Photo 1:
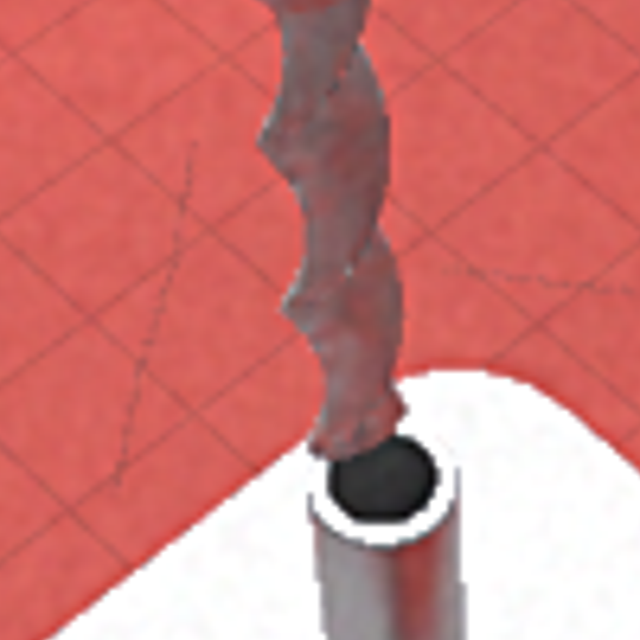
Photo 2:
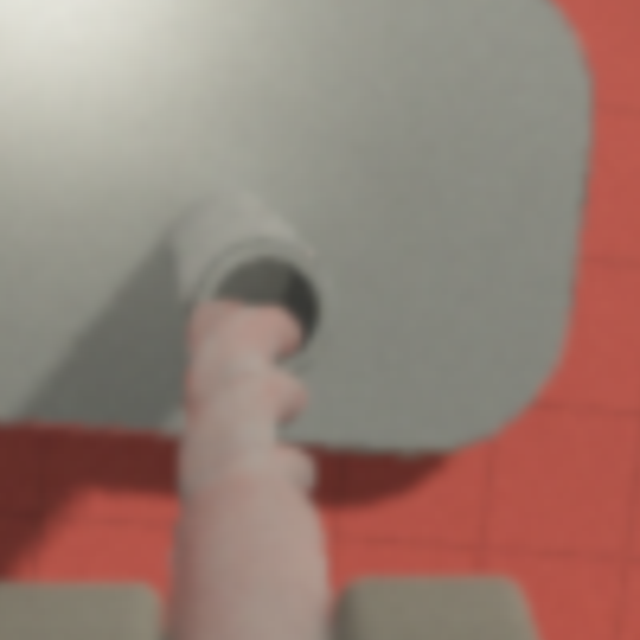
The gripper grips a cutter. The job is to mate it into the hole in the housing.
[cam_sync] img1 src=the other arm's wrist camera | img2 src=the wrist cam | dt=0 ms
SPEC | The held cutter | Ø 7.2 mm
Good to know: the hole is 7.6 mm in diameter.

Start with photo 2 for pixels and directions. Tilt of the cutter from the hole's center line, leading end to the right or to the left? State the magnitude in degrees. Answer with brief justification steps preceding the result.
Leading end at [244, 331]
50 mm back along its center line: [247, 537]
If it were straight, that would be at [320, 476]
The difference has a component of 71.9 px to the left
At about 20.67 px/mm, that's 71.9 / 20.67 = 3.5 mm
Its back end leans asin(3.5 / 50) = 4° that way, so its leading end points to the right
Answer: right, 4 deg

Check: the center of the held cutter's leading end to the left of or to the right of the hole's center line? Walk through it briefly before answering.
Leading end at [244, 331], hole at [264, 311]
Gap along the axis ≈ 8.5 mm
Pushed straight in, it lands at [235, 313]
Its miss has a component of 29.8 px to the left
Scale that way ≈ 14.54 px/mm
Offset = 29.8 / 14.54 = 2.0 mm
Answer: left

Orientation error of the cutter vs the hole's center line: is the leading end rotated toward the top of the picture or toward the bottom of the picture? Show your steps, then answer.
Leading end at [244, 331]
50 mm back along its center line: [247, 537]
If it were straight, that would be at [320, 476]
The difference has a component of 61.2 px toward the bottom of the picture
At about 20.32 px/mm, that's 61.2 / 20.32 = 3.0 mm
Its back end leans asin(3.0 / 50) = 3° that way, so its leading end points toward the top of the picture
Answer: up

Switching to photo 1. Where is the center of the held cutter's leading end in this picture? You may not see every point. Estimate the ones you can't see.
[355, 428]

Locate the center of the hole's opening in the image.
[382, 478]

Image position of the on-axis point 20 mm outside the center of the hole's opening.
[368, 301]

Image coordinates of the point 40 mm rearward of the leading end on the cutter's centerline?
[316, 74]

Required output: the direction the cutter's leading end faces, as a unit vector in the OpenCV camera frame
[-0.04, 0.48, 0.87]

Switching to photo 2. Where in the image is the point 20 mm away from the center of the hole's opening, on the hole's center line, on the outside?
[290, 354]

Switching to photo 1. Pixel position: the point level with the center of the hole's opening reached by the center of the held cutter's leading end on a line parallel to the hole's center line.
[362, 500]
